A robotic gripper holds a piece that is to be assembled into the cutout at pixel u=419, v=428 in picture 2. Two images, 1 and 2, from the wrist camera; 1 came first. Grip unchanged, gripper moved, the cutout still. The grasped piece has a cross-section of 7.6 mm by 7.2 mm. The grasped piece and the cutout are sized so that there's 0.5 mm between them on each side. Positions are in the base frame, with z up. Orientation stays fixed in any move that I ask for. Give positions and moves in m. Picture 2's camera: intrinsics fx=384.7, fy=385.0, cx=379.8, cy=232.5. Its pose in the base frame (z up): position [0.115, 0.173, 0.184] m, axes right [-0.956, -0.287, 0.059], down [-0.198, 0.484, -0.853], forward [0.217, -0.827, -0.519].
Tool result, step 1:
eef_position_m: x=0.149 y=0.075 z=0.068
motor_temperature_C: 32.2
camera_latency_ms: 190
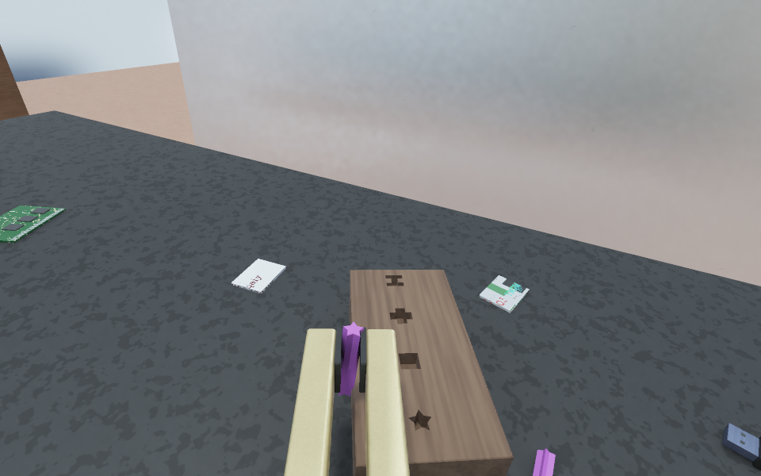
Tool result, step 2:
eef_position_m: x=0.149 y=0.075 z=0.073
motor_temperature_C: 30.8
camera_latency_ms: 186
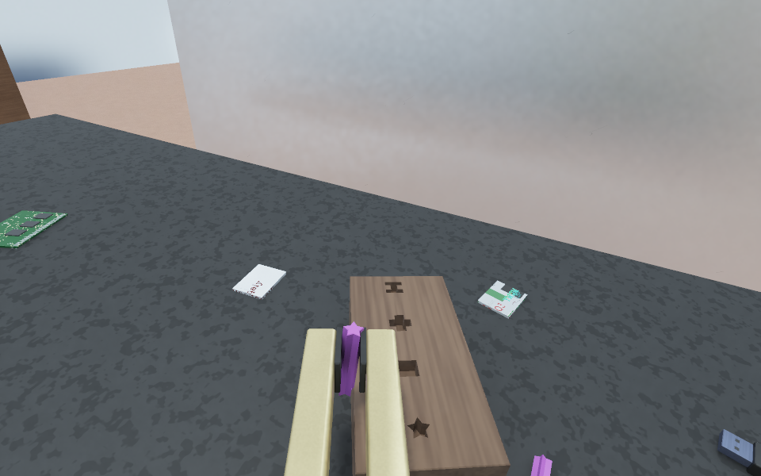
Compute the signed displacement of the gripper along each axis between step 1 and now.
x=0.000 y=0.000 z=0.005

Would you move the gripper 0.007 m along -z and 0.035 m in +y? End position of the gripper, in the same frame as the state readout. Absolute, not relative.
x=0.149 y=0.110 z=0.066

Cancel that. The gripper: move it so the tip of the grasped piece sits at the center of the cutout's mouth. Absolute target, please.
x=0.117 y=0.074 z=0.061
